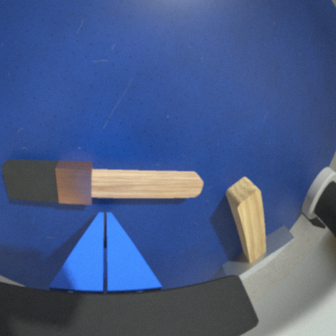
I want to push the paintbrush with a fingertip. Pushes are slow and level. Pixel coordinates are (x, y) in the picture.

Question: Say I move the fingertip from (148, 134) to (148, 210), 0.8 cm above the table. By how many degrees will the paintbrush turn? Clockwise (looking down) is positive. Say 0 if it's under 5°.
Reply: 25
